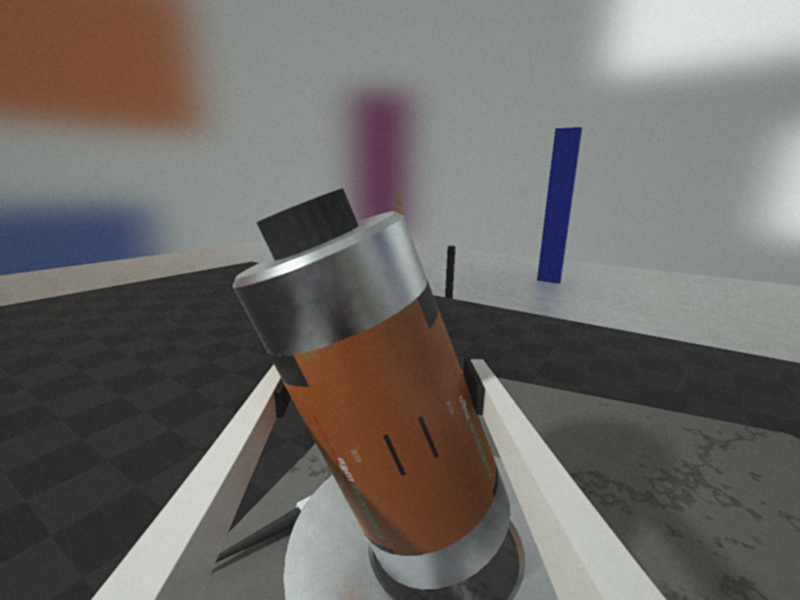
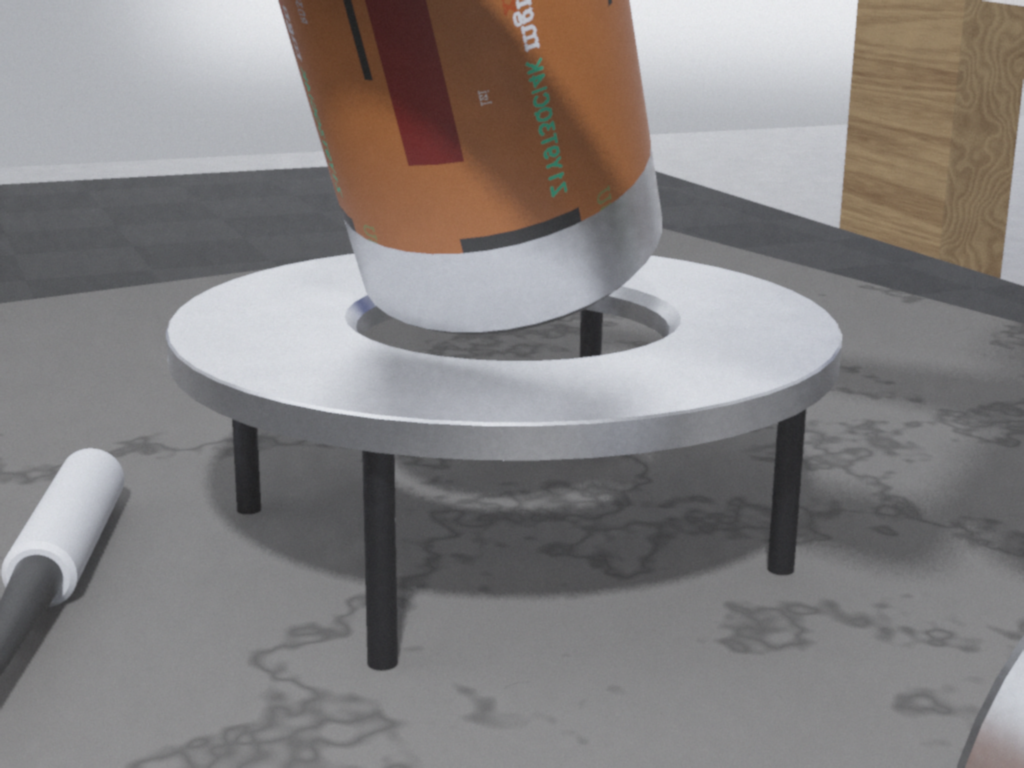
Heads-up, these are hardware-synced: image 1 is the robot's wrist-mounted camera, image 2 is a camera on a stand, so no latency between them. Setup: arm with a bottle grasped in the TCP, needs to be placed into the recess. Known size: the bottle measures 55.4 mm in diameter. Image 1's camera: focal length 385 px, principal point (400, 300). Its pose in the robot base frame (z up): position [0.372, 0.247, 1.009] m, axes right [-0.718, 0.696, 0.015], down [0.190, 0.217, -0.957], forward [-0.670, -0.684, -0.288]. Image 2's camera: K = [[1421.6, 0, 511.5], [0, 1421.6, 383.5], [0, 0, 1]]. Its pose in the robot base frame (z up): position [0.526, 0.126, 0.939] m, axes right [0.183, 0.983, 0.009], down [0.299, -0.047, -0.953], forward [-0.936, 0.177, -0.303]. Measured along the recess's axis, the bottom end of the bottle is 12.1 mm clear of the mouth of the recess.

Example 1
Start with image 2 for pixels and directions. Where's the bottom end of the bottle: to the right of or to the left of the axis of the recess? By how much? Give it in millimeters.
0 mm

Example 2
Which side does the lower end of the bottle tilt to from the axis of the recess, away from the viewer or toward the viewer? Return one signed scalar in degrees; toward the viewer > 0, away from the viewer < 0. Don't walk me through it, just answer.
-19

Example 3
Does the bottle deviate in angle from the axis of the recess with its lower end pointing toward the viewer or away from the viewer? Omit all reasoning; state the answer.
away

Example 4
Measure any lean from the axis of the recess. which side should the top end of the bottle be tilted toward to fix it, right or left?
right

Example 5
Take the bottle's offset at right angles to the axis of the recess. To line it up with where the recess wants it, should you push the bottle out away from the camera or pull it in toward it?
Push out

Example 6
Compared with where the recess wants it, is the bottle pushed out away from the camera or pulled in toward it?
Pulled in
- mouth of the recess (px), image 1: (444, 540)
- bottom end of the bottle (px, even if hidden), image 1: (441, 519)
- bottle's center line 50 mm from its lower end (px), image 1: (395, 416)
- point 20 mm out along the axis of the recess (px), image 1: (447, 500)
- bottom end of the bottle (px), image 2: (512, 252)
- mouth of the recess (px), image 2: (512, 313)
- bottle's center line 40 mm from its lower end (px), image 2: (466, 48)
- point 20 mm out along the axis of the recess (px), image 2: (513, 206)
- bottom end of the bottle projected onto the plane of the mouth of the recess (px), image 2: (511, 316)
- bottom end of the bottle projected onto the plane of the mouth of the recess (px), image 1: (439, 542)

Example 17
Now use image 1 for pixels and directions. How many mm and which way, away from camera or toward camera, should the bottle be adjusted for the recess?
2 mm away from the camera.

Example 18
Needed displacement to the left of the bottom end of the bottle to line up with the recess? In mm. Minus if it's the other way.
-2

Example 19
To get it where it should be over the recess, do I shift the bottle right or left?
right
